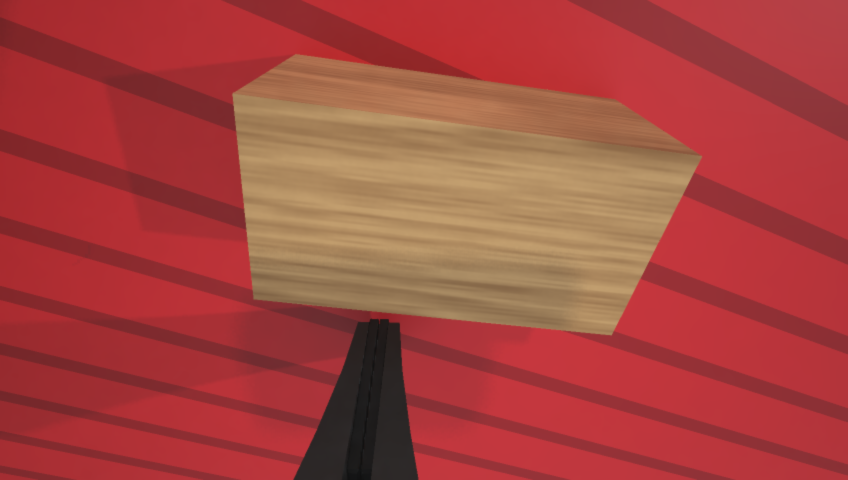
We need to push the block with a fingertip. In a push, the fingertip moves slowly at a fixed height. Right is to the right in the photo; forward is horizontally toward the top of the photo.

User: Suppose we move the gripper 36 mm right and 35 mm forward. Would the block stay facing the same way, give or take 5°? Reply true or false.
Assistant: false

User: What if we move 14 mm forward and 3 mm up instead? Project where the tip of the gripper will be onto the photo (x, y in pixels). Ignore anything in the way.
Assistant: (376, 310)

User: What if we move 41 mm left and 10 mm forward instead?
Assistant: (214, 315)

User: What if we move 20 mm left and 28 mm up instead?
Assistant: (274, 444)
